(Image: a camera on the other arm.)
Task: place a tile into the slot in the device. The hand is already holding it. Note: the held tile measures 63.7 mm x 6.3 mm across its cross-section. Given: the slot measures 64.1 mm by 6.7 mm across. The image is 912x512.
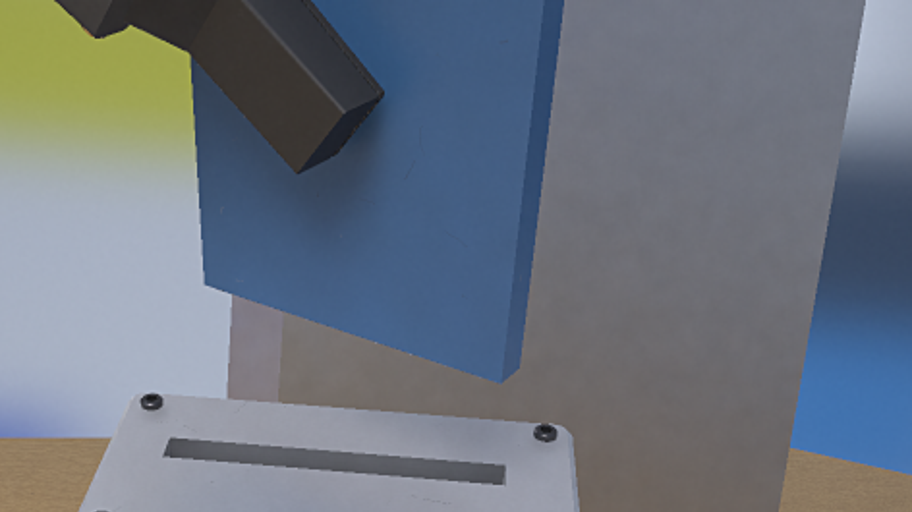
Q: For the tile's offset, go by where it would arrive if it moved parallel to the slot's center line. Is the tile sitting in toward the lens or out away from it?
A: out
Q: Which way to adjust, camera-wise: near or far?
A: Near.
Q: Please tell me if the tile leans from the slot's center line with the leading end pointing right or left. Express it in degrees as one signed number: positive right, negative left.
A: 1.4
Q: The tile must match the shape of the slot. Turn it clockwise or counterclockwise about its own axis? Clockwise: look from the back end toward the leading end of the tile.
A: Counterclockwise
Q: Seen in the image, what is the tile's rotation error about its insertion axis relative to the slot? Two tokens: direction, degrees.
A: clockwise 29.3
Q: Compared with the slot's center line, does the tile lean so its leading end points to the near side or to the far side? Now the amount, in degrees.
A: Near side, 0.1 degrees
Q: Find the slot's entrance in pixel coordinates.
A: [333, 460]
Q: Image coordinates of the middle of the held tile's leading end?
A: [351, 324]
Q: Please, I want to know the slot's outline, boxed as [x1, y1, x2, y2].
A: [162, 437, 506, 485]
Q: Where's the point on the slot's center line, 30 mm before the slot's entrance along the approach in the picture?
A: [339, 316]
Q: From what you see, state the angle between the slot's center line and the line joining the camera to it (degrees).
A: 55.9 degrees
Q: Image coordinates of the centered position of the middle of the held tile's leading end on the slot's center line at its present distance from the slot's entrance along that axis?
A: [338, 342]
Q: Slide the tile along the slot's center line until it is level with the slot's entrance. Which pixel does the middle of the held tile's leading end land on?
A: [346, 442]
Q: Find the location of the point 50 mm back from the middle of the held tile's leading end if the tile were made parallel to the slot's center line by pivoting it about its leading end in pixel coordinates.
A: [366, 29]
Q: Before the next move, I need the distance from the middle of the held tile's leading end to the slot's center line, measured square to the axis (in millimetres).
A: 7 mm
